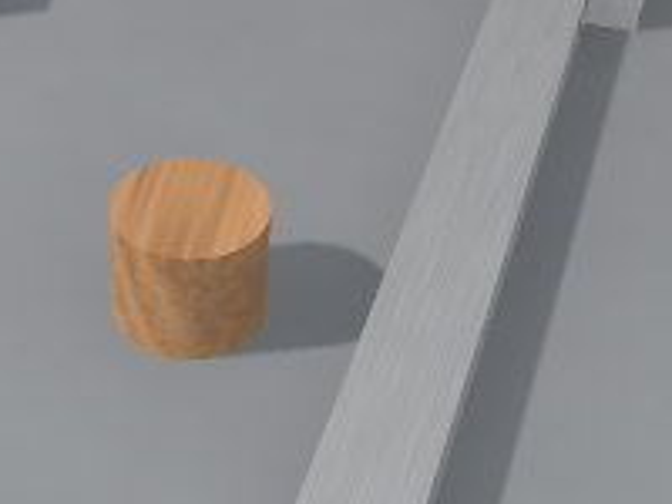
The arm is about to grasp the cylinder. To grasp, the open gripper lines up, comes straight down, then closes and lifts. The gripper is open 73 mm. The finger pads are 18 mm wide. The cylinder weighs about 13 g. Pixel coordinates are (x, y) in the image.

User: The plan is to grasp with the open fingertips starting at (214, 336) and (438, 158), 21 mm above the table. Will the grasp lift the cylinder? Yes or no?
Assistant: No
